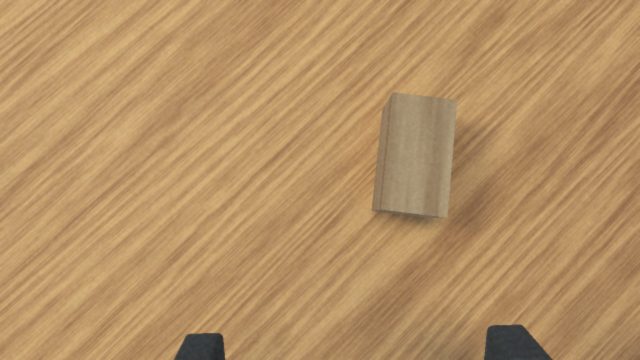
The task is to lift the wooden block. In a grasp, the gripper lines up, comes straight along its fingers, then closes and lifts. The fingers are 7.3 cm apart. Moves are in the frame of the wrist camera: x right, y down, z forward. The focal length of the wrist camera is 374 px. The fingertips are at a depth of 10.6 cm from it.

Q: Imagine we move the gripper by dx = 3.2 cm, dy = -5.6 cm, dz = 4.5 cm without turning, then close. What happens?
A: The fingers miss it, and close on air.

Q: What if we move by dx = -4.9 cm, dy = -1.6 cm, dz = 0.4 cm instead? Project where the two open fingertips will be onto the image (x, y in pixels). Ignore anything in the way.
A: (60, 295) and (309, 289)
